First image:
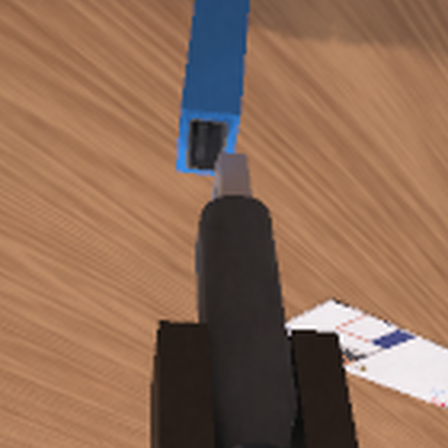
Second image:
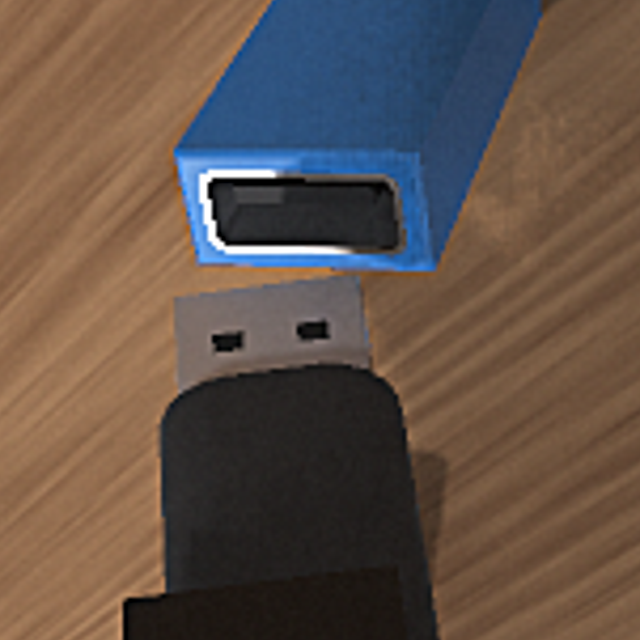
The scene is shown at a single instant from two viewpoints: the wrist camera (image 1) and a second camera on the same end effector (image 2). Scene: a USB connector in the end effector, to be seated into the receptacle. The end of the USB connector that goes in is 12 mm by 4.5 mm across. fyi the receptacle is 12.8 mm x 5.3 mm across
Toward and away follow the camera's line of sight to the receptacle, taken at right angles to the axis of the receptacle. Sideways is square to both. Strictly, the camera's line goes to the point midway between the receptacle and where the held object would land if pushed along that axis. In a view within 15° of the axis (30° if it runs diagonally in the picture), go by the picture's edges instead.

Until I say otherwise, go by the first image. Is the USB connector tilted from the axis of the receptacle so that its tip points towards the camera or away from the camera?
Away

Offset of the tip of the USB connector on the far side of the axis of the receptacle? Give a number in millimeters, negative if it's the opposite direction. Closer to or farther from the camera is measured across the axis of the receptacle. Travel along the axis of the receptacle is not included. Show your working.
The first image: tip at (227, 183), receptacle at (206, 146)
The second image: tip at (269, 309), receptacle at (302, 212)
Let g be the gap along the axis, d the offset away from the first image's camera, and s the offset to the right in the first image
s ≈ 3.8 mm
In the first image it looks 5.5 mm out along the axis: 0.8 g + 0.6 d - 0.01 s = 5.5
In the second image it looks 1.0 mm across the axis (right is positive): -0.83 d + 0.55 s = 1.0
Solving: g = 5.9 mm, d = 1.3 mm
=> 1.3

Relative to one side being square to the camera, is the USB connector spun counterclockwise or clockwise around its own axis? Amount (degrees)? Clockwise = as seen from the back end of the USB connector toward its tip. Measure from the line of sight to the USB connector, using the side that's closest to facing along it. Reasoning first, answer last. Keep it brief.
Across its tip, its midline runs from (213, 182) to (241, 184)
Square to the camera, that would run from (213, 184) to (241, 182)
So it's rolled about 12° clockwise
=> Clockwise, 12°

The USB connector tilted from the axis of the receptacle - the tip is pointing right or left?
Left
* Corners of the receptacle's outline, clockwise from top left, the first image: (192, 119), (226, 123), (219, 170), (187, 167)
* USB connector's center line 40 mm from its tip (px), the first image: (245, 380)
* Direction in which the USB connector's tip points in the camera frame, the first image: [-0.03, -0.79, 0.61]
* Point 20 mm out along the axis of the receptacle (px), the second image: (210, 387)
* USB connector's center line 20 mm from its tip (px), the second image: (290, 519)
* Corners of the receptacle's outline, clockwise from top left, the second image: (204, 177), (391, 180), (401, 249), (217, 244)
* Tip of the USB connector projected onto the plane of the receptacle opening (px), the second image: (294, 261)
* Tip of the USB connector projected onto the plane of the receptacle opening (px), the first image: (230, 153)

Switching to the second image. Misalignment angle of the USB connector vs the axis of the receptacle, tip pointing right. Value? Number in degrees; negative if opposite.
-19

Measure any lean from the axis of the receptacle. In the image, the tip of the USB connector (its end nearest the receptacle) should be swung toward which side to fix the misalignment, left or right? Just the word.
right
